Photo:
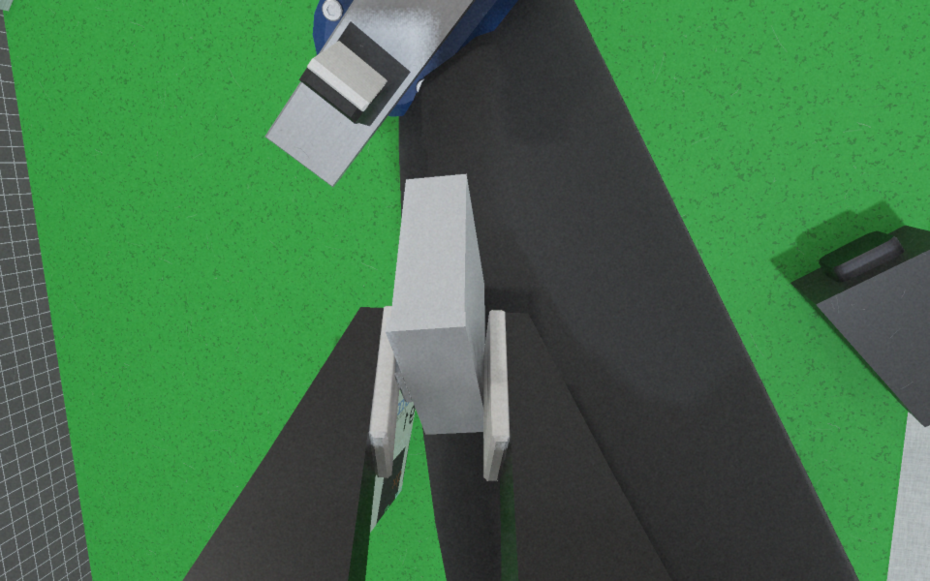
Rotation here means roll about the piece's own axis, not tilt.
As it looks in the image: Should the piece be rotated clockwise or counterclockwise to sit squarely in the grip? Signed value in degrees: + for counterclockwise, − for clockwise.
-10
